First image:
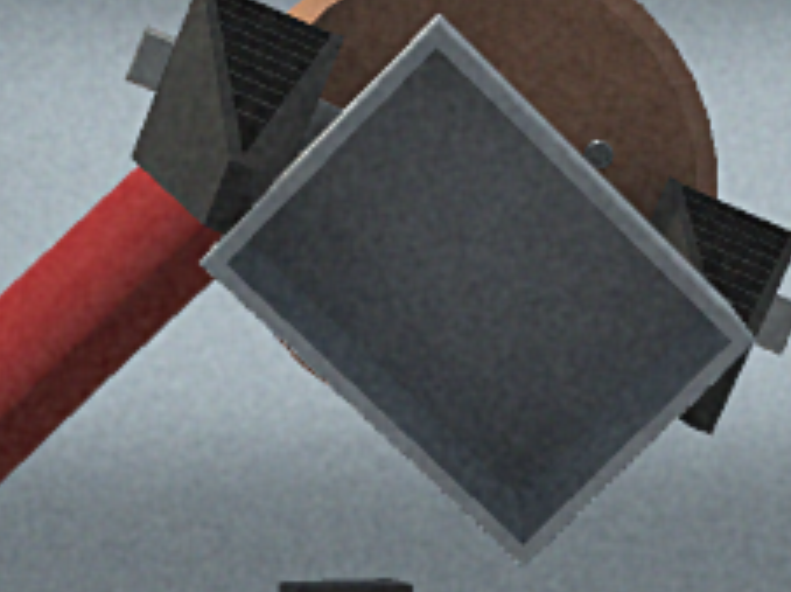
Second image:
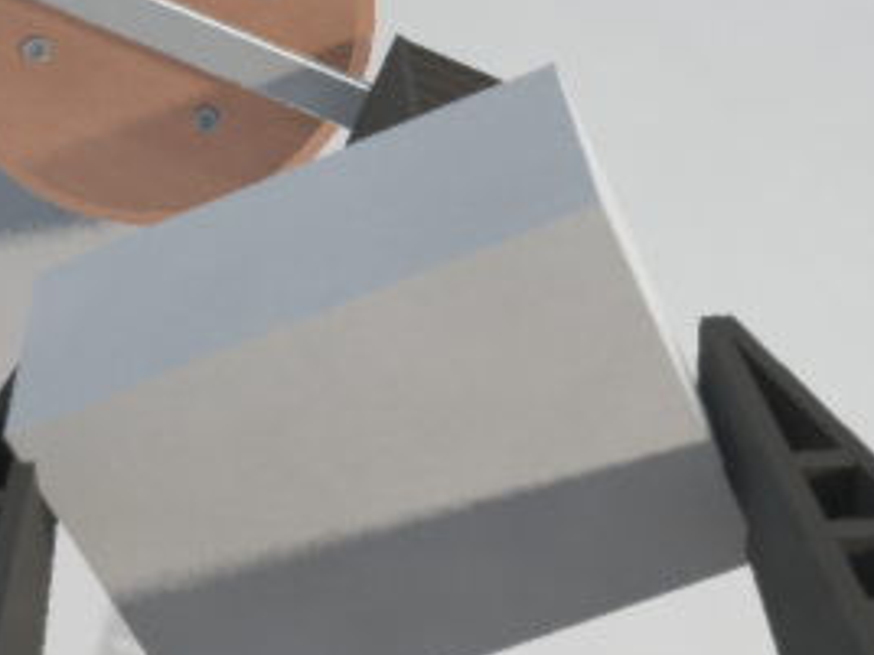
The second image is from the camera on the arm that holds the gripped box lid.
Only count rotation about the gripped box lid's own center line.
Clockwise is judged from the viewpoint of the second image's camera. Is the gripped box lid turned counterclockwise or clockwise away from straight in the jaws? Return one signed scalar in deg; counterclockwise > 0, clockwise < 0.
21.7
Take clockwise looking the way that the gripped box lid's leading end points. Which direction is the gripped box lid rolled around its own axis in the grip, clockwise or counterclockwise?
counterclockwise
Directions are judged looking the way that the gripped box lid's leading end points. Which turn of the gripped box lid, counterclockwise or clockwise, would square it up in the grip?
clockwise
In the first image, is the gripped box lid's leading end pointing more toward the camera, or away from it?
toward
